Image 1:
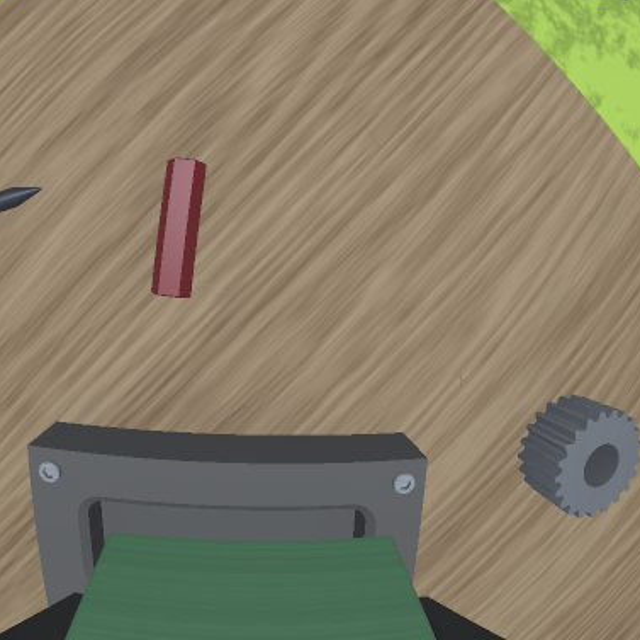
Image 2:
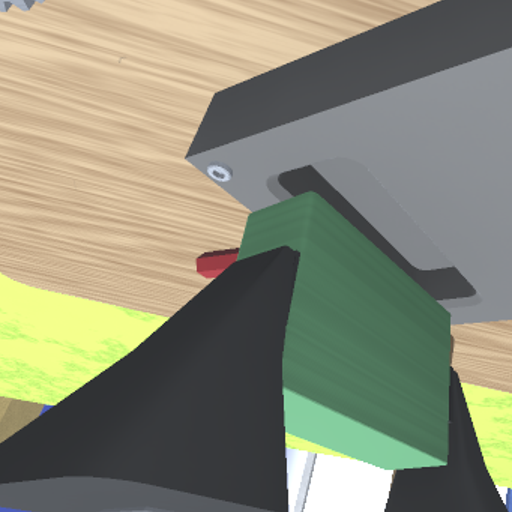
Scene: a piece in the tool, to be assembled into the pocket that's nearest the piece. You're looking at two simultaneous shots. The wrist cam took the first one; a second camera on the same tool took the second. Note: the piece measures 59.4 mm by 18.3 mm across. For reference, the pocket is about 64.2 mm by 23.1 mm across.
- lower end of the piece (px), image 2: (363, 271)
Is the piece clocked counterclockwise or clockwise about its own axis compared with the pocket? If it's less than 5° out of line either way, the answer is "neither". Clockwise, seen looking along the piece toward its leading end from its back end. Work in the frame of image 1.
neither
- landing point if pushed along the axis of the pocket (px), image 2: (370, 239)
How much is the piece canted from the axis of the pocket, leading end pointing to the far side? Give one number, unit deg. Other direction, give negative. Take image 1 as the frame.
-7
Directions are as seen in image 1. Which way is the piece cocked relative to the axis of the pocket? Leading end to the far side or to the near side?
near side
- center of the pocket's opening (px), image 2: (387, 250)
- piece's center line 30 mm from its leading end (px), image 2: (348, 390)
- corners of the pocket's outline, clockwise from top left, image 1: (84, 502), (368, 511), (360, 591), (93, 583)
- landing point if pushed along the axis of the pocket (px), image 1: (250, 551)
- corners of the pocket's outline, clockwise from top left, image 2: (267, 183), (350, 160), (480, 301), (412, 309)
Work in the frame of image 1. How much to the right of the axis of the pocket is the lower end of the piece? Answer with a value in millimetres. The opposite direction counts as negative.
6
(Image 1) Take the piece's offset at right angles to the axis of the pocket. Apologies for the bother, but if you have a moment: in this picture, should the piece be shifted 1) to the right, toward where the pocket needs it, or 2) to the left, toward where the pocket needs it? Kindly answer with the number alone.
2
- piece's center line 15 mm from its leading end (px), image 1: (251, 620)
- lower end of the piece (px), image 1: (250, 572)
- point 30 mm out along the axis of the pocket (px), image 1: (221, 637)
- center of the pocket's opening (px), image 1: (225, 556)
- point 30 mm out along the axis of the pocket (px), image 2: (364, 360)
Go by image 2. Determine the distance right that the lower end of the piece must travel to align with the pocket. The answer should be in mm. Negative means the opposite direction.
5
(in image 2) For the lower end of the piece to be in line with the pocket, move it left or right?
right
